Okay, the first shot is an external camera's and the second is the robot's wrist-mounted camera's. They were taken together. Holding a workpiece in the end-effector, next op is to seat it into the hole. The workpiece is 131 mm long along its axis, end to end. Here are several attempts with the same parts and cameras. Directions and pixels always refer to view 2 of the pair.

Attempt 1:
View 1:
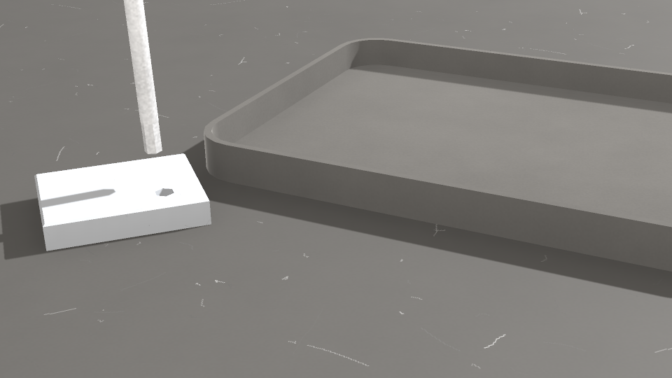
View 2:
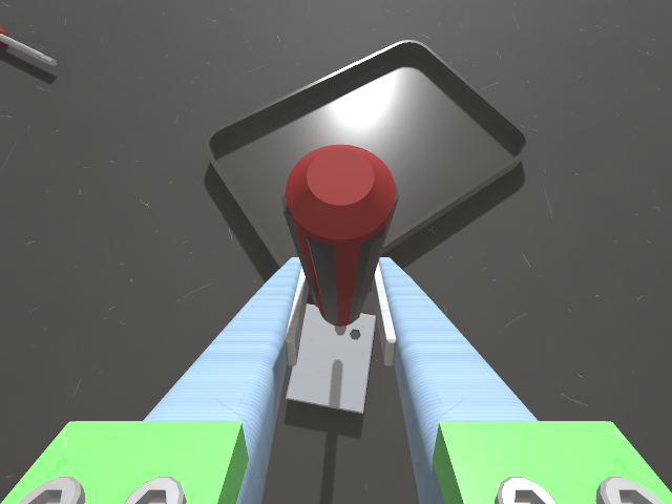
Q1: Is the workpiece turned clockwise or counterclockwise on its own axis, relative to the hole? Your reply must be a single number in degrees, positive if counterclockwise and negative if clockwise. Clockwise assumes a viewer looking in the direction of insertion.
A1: 9.9
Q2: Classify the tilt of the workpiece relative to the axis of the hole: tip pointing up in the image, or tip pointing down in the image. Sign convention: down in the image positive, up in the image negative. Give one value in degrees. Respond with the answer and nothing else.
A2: -1.5
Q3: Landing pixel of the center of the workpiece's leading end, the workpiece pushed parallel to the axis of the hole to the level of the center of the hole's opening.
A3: (340, 333)
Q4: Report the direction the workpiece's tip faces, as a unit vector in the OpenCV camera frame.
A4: [0.00, 0.36, 0.93]
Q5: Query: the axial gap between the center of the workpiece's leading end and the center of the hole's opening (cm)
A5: 1.02 cm

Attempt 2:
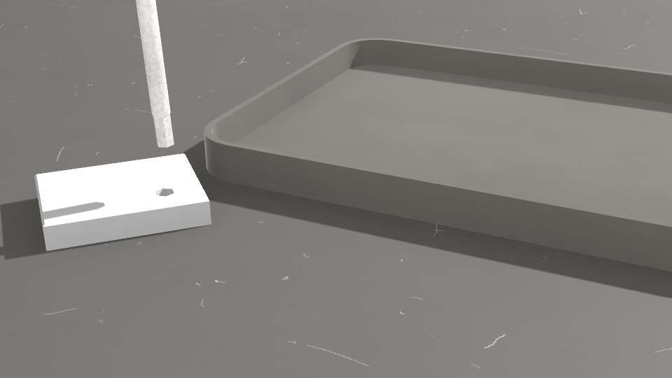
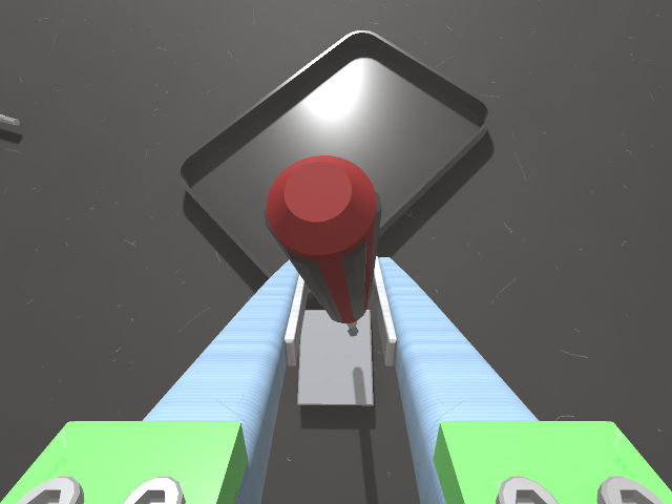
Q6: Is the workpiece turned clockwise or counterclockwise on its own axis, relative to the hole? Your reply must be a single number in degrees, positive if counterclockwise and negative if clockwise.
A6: 0.0
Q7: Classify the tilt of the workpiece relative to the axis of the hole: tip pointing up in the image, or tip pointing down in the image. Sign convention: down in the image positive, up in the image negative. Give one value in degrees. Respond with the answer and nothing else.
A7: -2.2
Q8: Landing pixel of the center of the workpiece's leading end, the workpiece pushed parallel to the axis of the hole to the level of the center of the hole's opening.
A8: (352, 328)
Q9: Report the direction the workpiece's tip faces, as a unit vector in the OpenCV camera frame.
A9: [0.06, 0.33, 0.94]
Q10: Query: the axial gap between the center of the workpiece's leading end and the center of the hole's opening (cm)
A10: 1.49 cm

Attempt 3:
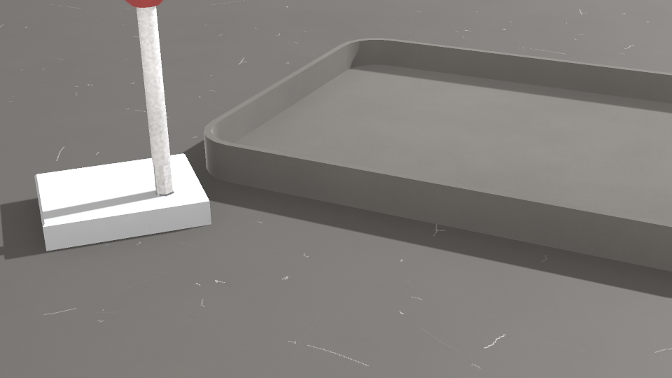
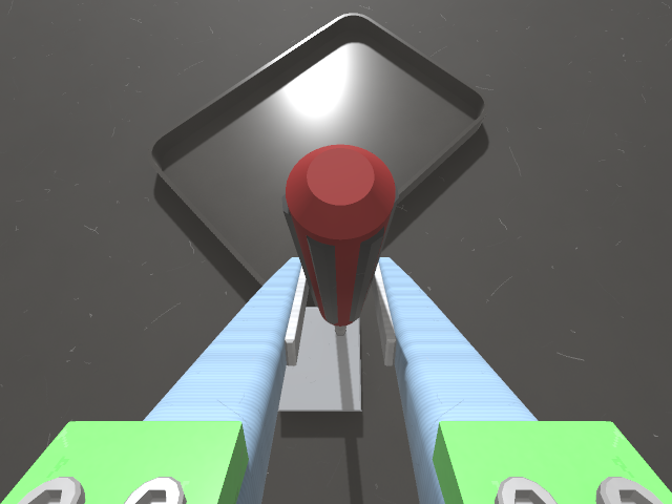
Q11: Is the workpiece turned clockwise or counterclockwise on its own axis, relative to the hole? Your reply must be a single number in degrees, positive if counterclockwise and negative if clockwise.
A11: 0.0
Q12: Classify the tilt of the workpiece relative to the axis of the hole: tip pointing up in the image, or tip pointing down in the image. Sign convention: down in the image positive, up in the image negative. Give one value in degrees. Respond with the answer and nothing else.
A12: 0.0
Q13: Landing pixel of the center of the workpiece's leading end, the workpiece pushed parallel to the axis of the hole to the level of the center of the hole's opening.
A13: (340, 330)
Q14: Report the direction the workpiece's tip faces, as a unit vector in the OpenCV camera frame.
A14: [0.00, 0.36, 0.93]
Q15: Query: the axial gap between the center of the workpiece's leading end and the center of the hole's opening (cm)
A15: 0.01 cm

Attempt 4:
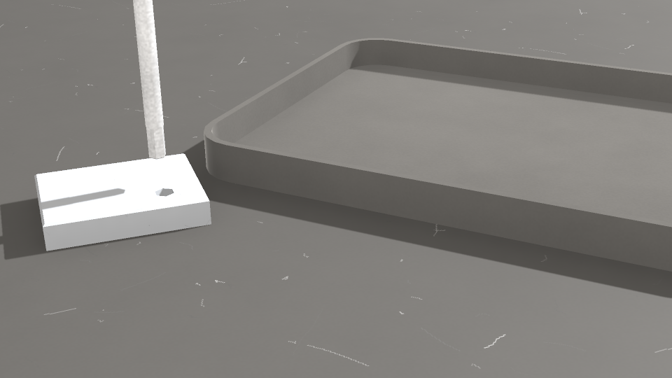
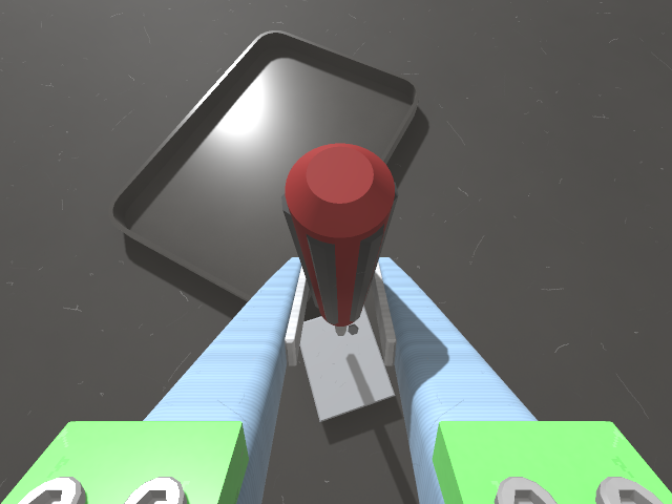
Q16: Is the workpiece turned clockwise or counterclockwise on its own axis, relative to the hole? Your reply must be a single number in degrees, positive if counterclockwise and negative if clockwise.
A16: -17.1
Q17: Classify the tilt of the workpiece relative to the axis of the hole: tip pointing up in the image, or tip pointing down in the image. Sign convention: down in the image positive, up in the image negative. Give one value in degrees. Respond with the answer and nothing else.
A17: 0.2
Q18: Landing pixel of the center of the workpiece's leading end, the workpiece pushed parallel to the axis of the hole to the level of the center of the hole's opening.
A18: (340, 333)
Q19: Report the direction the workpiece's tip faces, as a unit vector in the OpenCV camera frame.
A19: [0.00, 0.37, 0.93]
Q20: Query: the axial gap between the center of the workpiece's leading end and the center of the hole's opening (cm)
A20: 0.90 cm

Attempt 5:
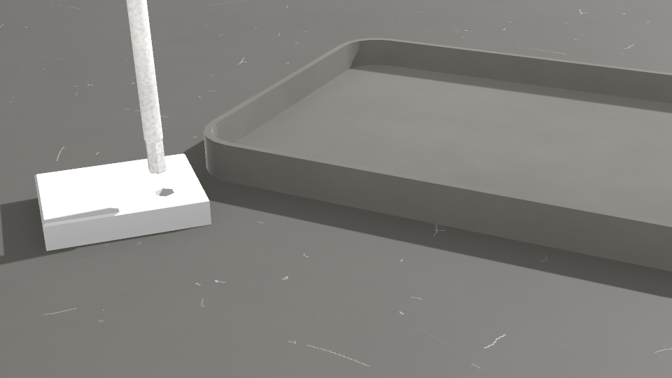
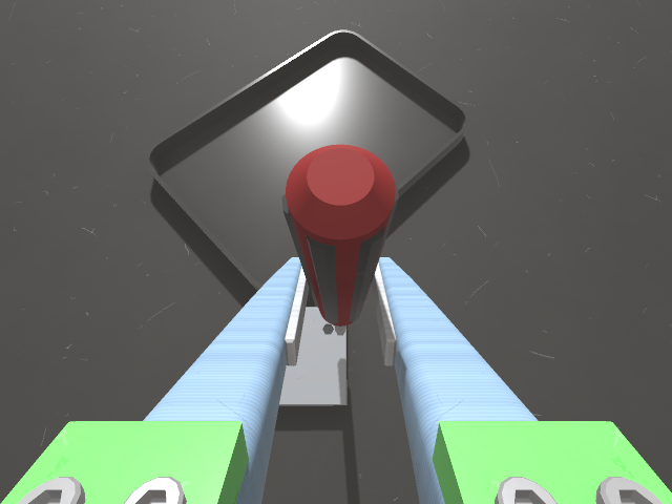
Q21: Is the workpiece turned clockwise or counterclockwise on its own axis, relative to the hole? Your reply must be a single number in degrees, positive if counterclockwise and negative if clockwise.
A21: 0.0
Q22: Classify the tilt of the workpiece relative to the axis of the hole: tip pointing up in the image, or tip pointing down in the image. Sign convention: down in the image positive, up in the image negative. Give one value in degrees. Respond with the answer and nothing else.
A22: -1.0
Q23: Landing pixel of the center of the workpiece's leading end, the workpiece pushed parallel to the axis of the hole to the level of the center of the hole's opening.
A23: (339, 333)
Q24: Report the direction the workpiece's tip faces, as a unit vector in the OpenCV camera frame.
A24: [0.00, 0.36, 0.93]
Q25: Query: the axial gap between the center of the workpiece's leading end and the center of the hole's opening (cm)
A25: 0.99 cm
